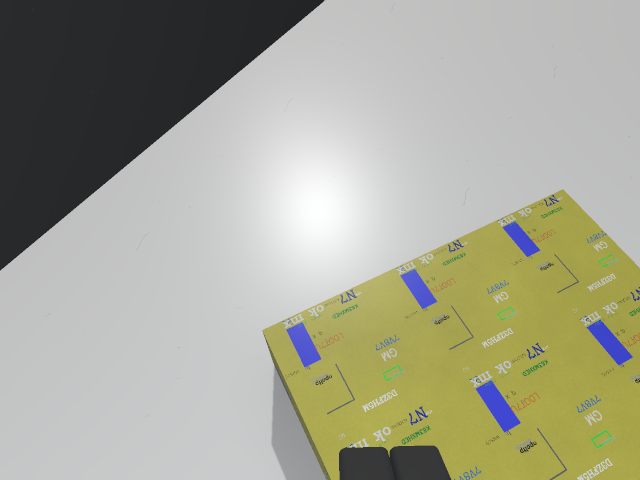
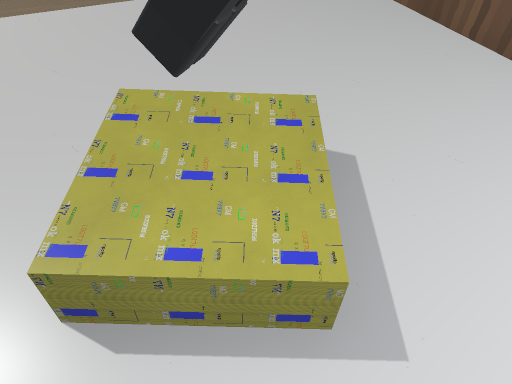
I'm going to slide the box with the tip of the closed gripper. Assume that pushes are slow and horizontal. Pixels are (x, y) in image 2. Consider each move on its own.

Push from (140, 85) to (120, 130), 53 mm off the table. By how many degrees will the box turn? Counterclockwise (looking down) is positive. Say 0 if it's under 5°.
19

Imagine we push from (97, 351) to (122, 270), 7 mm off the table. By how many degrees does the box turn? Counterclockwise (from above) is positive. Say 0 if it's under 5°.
-11

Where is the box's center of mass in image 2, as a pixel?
(209, 190)

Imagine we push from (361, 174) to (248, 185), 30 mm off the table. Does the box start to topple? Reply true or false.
false

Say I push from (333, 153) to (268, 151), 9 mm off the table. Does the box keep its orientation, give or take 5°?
No

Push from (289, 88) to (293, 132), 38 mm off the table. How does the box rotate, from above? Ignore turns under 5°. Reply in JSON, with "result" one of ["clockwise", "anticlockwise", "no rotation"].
{"result": "clockwise"}

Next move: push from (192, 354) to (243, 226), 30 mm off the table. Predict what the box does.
It slides, and turns counterclockwise by about 15° (seen from above).

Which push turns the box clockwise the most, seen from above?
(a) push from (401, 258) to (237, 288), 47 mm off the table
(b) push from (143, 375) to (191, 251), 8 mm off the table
(a)
